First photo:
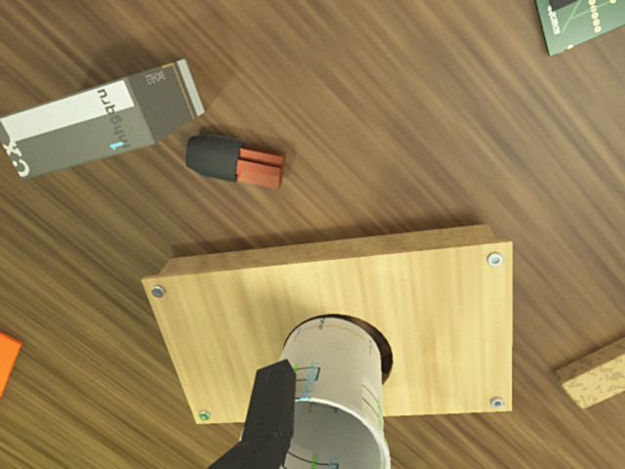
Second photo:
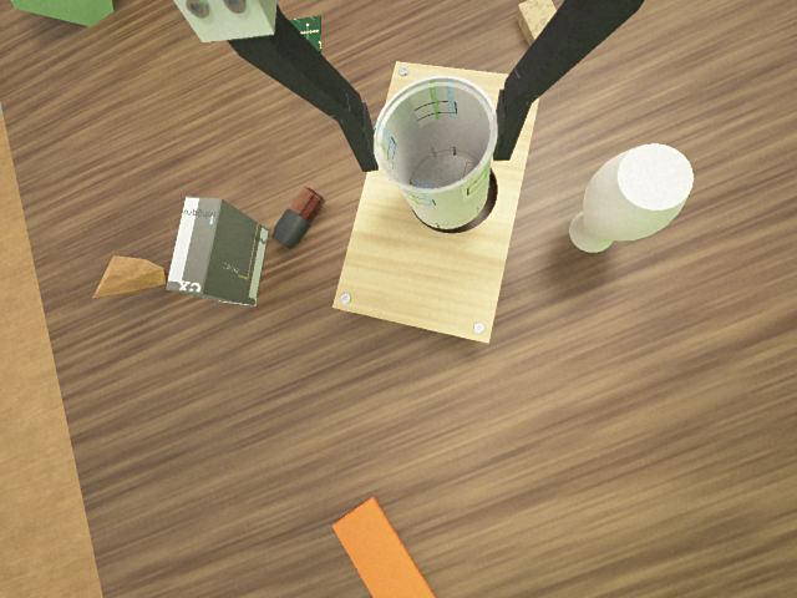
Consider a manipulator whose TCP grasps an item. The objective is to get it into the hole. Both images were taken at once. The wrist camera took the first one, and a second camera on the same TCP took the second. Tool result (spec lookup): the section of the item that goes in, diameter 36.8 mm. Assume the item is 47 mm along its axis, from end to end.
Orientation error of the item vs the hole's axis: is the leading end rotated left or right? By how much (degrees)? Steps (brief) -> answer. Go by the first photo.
Leading end at (331,360)
30 mm back along its center line: (321,416)
If it were straight, that would be at (324,423)
The difference has a component of 4.5 px left
At about 3.12 px/mm, that's 4.5 / 3.12 = 1.4 mm
Its back end leans asin(1.4 / 30) = 3° that way, so its leading end points right
Answer: Right, 3 deg
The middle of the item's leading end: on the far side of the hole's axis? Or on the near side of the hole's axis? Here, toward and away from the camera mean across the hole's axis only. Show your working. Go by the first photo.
The first photo: leading end at (331,360), hole at (337,359)
The second photo: leading end at (448,191), hole at (452,190)
Let g be the gap along the axis, d the offset away from the first photo's camera, and s the offset to the right in the first photo
s ≈ -2.1 mm
In the first photo it looks 0.5 mm out along the axis: 0.66 g + 0.75 d + 0.01 s = 0.5
In the second photo it looks -2.0 mm across the axis (right is positive): 0.9 d + 0.43 s = -2.0
Solving: g = 2.2 mm, d = -1.2 mm
Answer: Near side
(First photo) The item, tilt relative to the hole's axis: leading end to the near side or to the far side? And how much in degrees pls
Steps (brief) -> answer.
Leading end at (331,360)
30 mm back along its center line: (321,416)
If it were straight, that would be at (324,423)
The difference has a component of 5.8 px to the near side
At about 2.24 px/mm, that's 5.8 / 2.24 = 2.6 mm
Its back end leans asin(2.6 / 30) = 5° that way, so its leading end points to the far side
Answer: Far side, 5 deg
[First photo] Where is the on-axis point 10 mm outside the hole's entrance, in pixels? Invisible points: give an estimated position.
(335,377)
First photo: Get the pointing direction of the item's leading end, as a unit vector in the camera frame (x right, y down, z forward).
[0.15, -0.36, 0.92]
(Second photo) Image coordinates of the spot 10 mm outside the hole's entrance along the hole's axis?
(452,180)
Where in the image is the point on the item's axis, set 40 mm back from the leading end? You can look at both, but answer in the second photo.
(436,144)
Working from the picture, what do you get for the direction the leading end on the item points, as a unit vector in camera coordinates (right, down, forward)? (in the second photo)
[0.22, 0.14, 0.97]
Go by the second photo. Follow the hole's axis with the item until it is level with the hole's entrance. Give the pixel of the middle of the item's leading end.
(448,193)
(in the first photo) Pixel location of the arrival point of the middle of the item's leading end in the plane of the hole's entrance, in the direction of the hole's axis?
(332,356)
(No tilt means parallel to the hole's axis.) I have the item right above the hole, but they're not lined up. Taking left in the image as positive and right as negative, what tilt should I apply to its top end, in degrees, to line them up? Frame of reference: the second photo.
-6°
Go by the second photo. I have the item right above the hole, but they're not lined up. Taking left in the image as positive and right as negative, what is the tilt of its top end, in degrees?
6°
